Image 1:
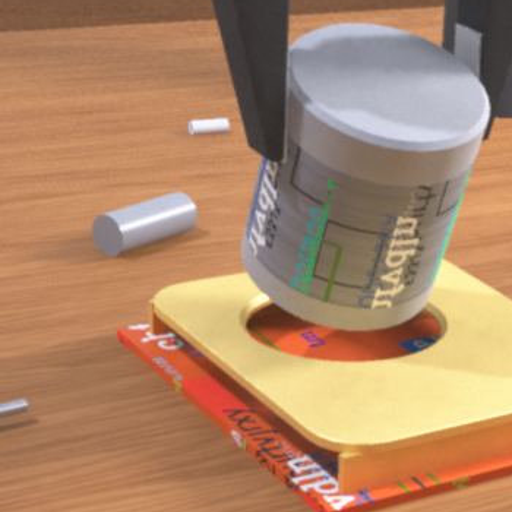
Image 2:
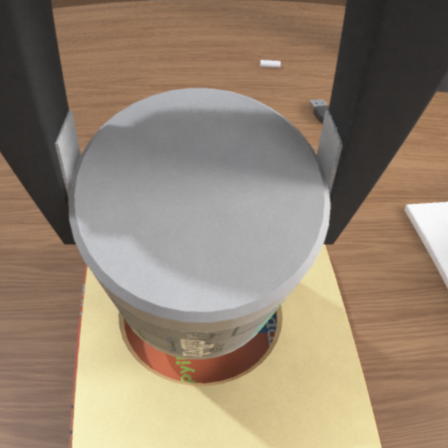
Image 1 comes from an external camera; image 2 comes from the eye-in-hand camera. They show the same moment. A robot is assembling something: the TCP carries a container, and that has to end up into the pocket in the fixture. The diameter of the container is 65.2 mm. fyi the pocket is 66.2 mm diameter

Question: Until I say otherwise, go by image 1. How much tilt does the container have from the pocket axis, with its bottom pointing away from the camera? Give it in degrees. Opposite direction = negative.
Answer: +19
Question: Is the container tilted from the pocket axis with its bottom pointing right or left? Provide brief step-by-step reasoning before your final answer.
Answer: Bottom at (337, 268)
50 mm back along its center line: (369, 151)
If it were straight, that would be at (342, 124)
The difference has a component of 28.3 px right
At about 3.13 px/mm, that's 28.3 / 3.13 = 9.0 mm
Its top leans asin(9.0 / 50) = 10° that way, so its bottom points left
=> left
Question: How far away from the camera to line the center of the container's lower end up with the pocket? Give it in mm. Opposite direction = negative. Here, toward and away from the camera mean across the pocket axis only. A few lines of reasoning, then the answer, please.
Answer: Image 1: bottom at (337, 268), pocket at (344, 319)
Image 2: bottom at (196, 278), pocket at (200, 310)
Let g be the gap along the axis, d the offset away from image 1's camera, and s the offset to the right in image 1
s ≈ -3.1 mm
In image 1 it looks 17.2 mm out along the axis: 0.92 g + 0.38 d = 17.2
In image 2 it looks 12.8 mm out along the axis: 0.56 g + 0.74 d - 0.37 s = 12.8
Solving: g = 17.7 mm, d = 2.3 mm
=> -2.3
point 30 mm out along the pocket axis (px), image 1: (347, 236)
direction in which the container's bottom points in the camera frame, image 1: [-0.30, 0.72, 0.63]
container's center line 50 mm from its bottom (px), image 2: (198, 230)
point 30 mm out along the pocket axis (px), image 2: (200, 265)
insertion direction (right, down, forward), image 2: [0.00, 0.65, 0.76]
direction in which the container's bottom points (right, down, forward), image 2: [-0.02, 0.33, 0.94]
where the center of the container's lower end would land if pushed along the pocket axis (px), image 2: (196, 303)
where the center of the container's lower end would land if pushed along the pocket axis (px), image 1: (335, 316)
